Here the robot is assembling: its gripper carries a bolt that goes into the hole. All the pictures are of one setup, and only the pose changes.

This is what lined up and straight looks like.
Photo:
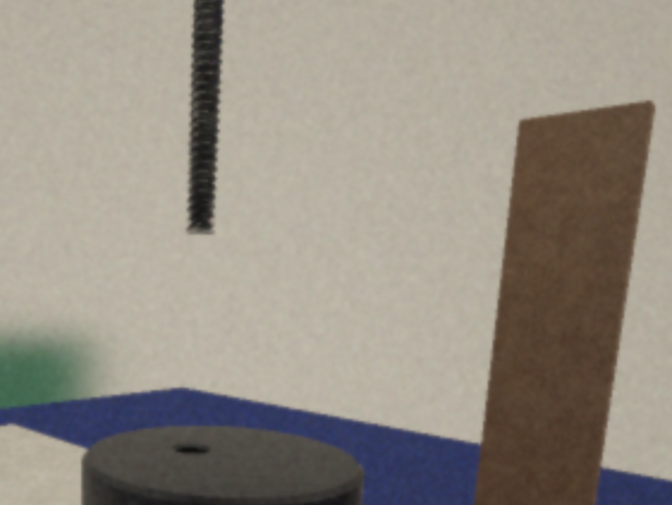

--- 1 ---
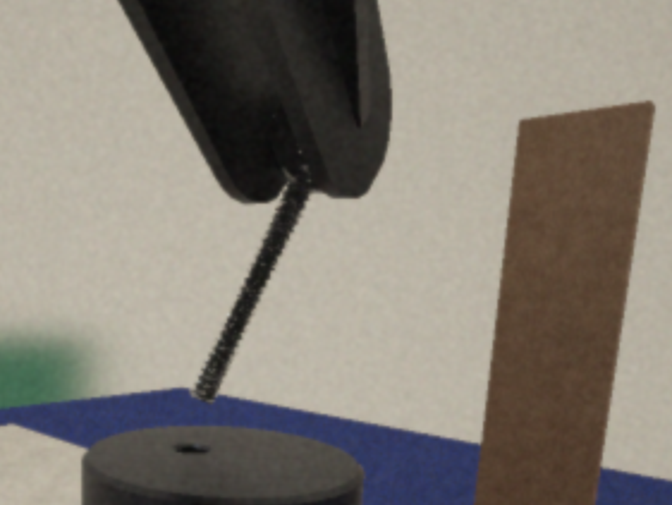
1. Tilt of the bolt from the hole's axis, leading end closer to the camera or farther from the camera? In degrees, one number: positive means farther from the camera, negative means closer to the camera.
1
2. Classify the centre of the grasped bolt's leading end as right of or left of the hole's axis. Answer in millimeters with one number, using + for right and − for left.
1.1
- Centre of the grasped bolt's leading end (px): (201, 398)

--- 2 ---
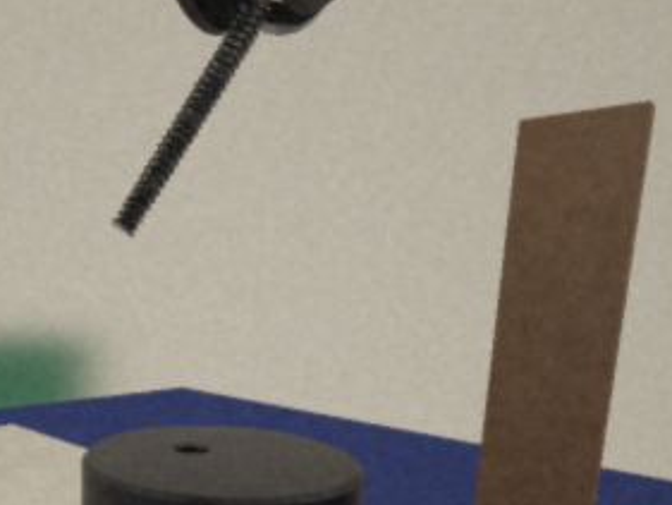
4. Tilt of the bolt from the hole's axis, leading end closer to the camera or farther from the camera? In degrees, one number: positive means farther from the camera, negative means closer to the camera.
-2
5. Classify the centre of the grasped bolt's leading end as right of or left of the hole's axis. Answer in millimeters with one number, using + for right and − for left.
-10.4
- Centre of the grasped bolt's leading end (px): (121, 230)

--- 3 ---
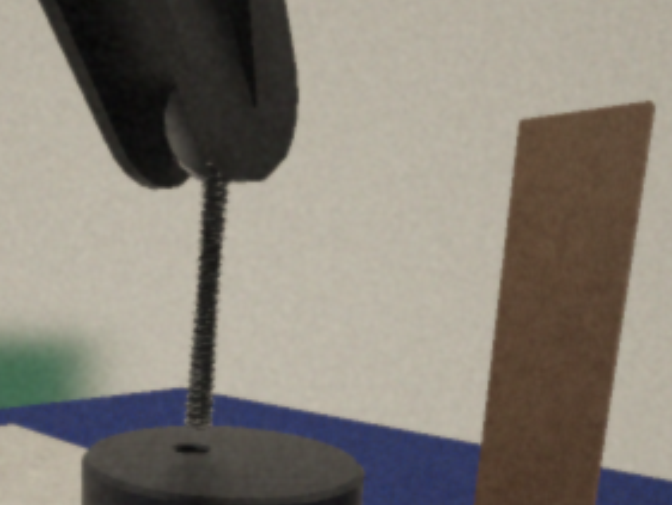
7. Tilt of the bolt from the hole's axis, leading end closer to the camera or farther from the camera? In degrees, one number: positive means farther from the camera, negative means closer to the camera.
1
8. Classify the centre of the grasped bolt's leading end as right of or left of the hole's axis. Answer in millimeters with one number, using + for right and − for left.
0.7
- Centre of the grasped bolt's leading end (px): (198, 426)

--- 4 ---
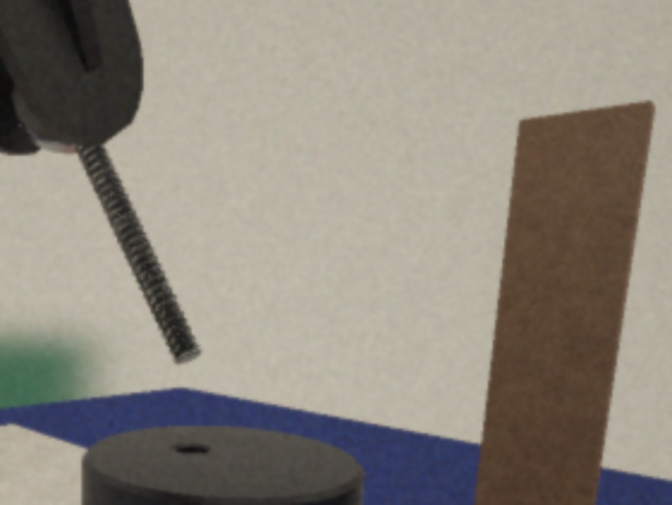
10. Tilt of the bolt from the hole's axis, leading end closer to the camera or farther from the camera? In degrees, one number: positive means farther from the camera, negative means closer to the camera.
-19
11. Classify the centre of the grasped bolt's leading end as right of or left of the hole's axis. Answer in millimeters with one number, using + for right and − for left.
-0.8
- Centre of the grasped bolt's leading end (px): (188, 358)

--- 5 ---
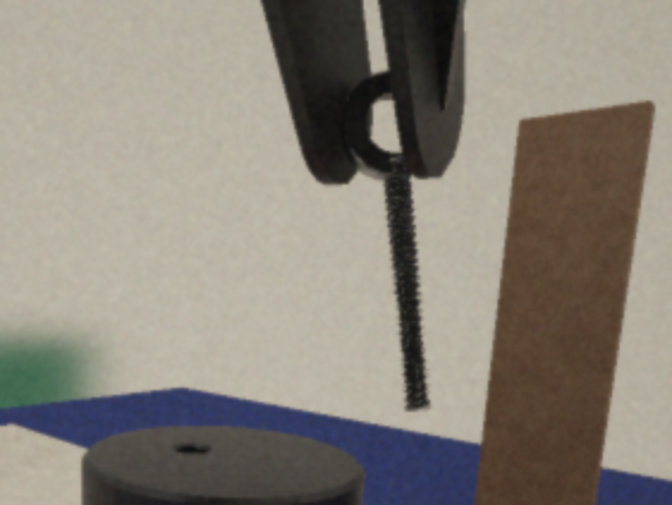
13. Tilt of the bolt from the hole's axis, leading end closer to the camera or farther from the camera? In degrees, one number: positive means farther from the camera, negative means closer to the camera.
-5
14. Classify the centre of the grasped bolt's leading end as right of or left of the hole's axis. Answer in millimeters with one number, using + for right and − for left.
30.4
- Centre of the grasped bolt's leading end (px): (417, 409)

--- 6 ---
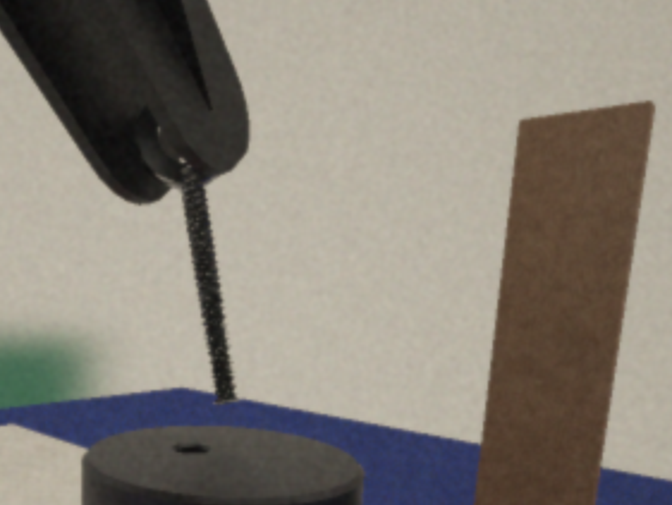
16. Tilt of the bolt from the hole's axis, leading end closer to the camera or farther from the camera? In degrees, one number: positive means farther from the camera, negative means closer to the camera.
-9
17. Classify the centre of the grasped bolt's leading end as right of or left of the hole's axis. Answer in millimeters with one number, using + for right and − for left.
4.7
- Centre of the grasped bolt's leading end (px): (227, 403)
